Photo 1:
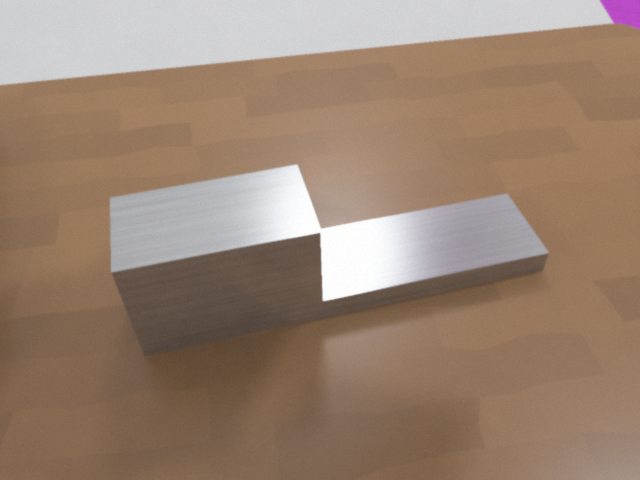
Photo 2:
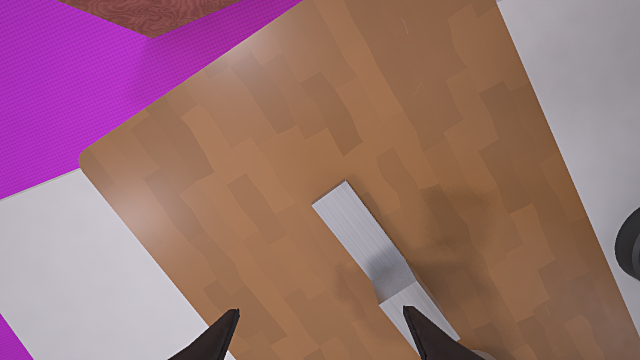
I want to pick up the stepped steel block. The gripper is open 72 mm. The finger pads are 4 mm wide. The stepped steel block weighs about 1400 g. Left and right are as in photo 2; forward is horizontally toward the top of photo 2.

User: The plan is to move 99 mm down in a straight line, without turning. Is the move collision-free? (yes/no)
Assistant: yes
